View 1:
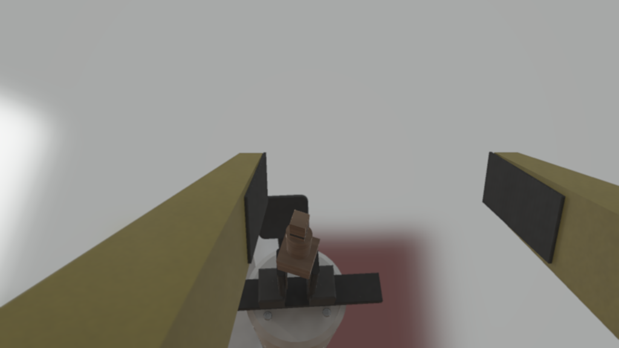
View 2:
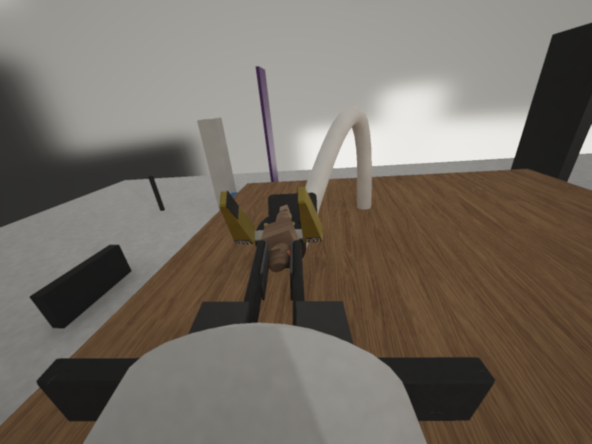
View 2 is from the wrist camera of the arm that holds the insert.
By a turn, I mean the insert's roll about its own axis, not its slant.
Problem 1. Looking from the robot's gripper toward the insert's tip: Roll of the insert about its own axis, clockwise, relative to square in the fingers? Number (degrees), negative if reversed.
-20.5
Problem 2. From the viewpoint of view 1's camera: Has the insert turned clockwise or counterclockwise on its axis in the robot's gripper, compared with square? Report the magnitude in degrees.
20.5° clockwise
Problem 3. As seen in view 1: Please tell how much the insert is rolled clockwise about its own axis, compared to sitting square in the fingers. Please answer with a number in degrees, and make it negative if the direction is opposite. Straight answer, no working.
+20.5
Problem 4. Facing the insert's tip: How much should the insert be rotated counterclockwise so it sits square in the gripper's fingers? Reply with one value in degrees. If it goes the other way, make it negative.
+20.5
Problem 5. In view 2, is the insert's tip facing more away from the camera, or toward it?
Away
